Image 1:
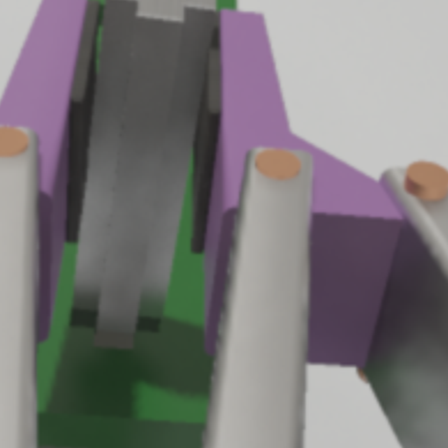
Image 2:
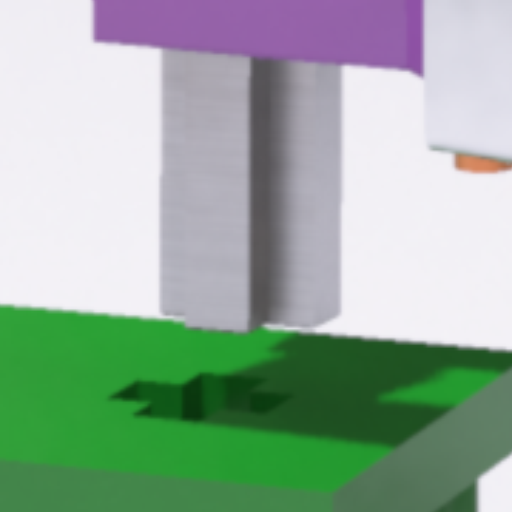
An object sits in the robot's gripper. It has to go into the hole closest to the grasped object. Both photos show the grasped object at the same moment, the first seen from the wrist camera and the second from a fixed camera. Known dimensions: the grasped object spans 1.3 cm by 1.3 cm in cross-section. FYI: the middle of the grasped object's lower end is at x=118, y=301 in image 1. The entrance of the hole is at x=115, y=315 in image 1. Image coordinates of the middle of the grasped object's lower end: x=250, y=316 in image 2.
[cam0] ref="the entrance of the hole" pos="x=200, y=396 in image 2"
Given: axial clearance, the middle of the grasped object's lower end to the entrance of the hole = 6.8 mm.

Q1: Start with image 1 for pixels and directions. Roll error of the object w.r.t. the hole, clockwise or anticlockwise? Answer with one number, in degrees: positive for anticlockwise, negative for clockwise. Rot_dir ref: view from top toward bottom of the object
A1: 0

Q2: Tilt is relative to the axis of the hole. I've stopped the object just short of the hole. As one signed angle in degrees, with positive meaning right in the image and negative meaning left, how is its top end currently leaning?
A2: 3°

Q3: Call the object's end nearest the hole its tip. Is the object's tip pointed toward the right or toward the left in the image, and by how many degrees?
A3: Toward the left, 3°

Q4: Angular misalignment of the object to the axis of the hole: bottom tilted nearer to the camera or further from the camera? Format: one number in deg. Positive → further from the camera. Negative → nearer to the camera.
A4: 0

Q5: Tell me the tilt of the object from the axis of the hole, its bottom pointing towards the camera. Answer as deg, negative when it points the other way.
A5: 0

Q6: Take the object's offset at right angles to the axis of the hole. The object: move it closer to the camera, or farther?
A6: Farther

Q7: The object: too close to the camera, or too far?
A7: Too close

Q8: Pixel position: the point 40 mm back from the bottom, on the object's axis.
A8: x=151, y=62

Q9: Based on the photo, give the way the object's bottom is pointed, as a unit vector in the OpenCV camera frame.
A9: [-0.14, 0.79, 0.60]

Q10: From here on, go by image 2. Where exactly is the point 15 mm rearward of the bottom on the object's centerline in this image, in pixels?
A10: x=251, y=125

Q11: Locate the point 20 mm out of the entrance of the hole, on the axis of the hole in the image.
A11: x=196, y=146

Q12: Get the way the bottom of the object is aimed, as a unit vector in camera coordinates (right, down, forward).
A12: [-0.02, 0.99, 0.14]

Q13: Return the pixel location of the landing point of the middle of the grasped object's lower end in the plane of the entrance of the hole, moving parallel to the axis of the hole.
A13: x=251, y=400

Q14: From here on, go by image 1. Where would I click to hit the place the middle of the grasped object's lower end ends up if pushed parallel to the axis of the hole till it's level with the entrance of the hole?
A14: x=115, y=335
